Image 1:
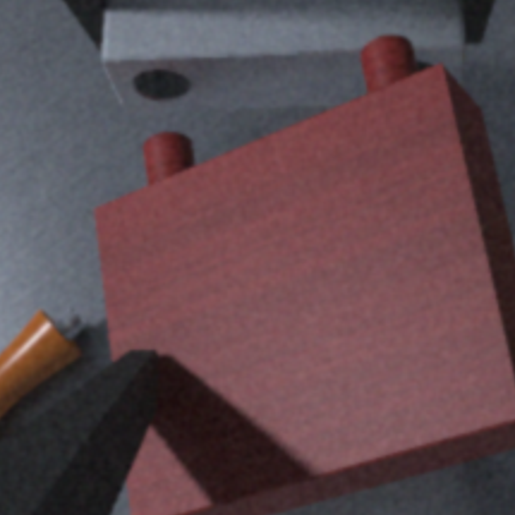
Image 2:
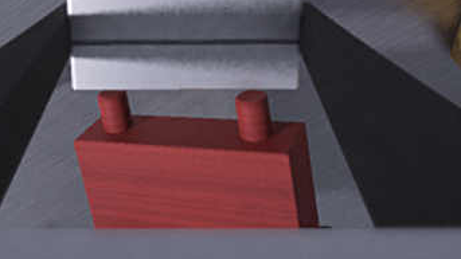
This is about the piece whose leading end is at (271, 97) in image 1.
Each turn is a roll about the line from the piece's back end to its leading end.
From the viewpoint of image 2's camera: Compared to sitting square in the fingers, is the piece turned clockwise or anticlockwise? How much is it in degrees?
clockwise, 26 degrees
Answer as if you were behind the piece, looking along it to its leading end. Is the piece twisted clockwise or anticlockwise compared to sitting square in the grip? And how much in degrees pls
anticlockwise, 26 degrees
